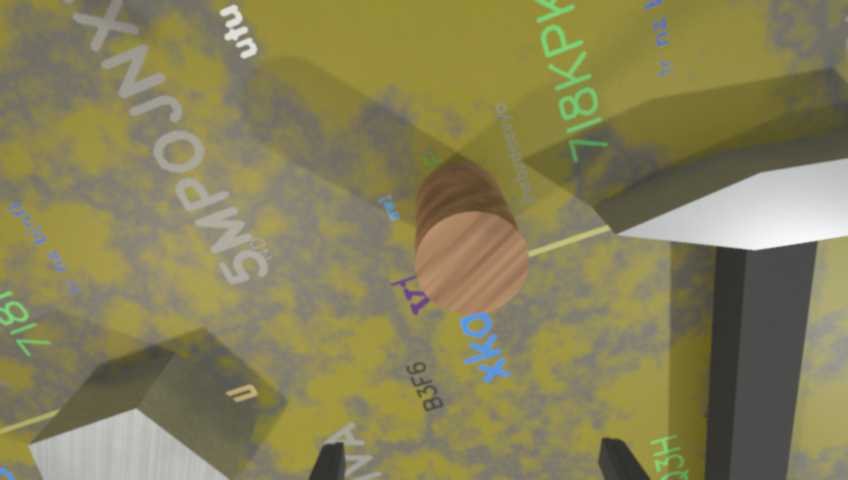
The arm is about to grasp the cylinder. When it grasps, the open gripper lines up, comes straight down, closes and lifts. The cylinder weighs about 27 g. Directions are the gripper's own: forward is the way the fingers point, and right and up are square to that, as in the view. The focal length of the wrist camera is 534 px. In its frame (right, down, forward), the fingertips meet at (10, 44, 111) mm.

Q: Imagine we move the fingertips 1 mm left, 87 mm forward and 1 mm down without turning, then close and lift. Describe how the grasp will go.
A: A finger catches its edge, and pushes it aside.

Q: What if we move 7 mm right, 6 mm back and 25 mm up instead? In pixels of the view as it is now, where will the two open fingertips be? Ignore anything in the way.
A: (368, 373) and (661, 368)

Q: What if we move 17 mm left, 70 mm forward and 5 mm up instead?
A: (320, 279) and (482, 276)
